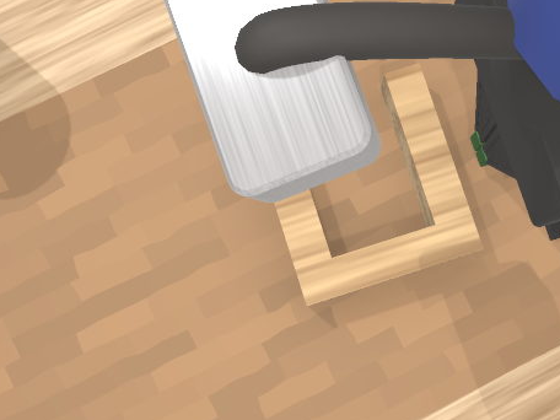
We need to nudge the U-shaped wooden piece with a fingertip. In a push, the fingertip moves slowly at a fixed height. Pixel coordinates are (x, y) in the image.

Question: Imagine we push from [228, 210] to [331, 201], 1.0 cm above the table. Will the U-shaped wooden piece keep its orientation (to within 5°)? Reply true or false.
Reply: true
